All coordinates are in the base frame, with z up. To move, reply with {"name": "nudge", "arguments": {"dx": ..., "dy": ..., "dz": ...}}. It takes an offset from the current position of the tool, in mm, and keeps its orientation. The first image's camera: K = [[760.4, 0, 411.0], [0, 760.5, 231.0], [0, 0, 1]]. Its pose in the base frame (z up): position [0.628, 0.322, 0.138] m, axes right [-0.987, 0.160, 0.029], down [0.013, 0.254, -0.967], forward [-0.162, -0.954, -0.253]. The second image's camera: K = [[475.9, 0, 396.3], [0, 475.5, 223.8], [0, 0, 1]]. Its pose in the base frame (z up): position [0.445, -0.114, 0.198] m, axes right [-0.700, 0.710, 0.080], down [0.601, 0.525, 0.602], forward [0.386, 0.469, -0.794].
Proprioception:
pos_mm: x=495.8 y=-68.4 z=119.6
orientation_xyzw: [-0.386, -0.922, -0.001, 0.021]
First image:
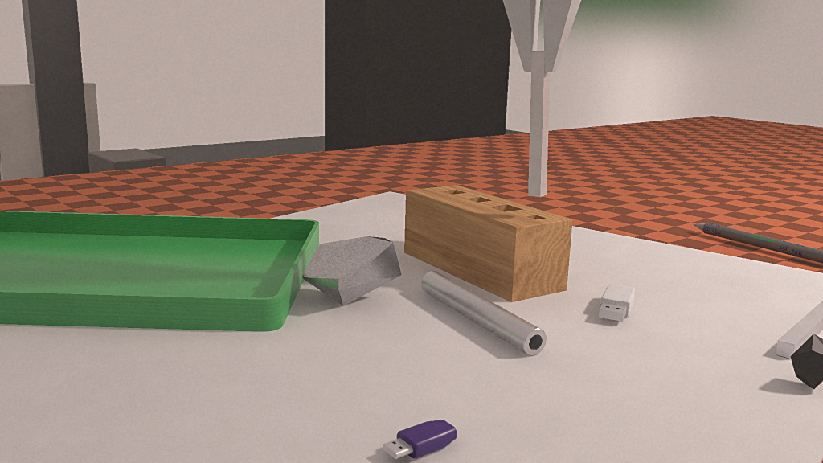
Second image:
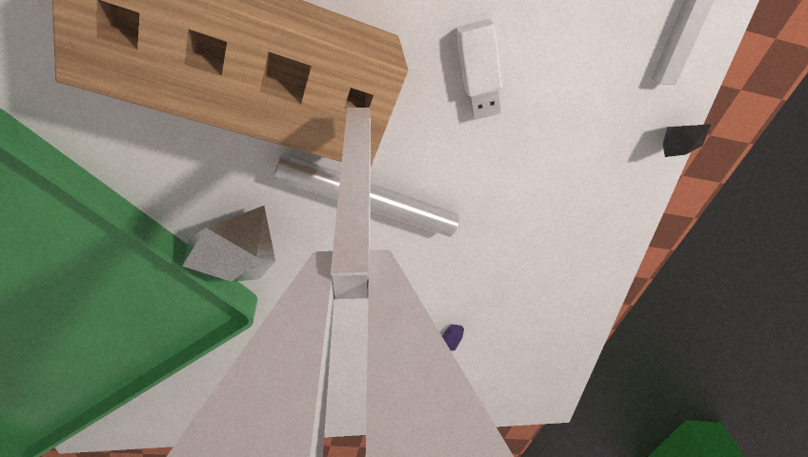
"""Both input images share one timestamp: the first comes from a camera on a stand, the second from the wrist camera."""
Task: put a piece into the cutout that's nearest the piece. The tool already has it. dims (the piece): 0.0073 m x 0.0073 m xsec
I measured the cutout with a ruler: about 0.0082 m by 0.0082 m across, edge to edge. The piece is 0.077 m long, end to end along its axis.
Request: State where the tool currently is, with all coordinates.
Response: x=495.8 y=-68.4 z=119.6
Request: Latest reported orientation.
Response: [-0.386, -0.922, -0.001, 0.021]
